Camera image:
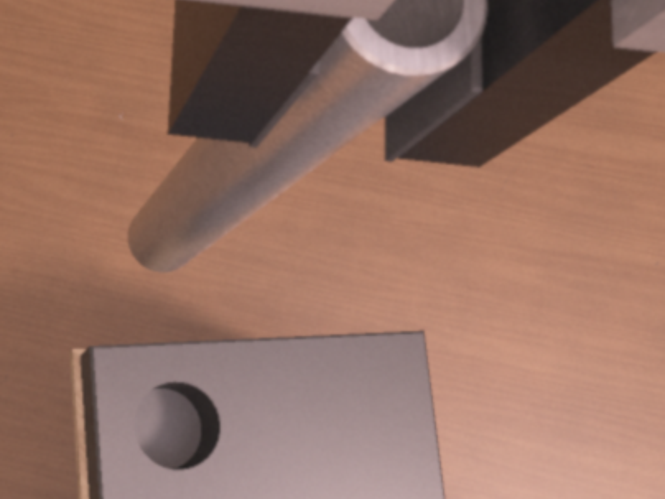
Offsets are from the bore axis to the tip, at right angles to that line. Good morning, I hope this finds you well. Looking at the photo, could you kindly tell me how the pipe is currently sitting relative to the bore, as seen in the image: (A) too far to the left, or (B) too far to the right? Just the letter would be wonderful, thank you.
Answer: A

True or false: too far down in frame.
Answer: False

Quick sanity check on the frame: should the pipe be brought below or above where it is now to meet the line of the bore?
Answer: Below

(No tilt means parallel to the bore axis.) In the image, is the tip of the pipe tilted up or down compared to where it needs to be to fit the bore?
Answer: up

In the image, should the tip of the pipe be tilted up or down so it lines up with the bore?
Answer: down

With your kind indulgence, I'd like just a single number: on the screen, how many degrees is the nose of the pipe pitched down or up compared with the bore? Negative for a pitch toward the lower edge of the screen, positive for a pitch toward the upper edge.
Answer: +2°
